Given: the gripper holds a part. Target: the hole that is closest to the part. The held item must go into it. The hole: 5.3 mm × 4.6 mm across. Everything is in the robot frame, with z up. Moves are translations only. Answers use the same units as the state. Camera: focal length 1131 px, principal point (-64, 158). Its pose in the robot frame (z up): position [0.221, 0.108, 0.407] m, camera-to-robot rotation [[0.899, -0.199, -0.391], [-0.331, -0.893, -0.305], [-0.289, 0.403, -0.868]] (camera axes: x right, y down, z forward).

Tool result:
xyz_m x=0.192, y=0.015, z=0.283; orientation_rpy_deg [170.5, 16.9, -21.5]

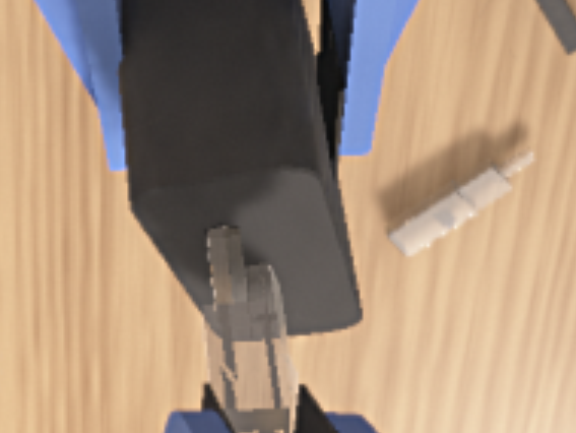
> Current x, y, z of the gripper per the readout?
x=0.192, y=0.015, z=0.283
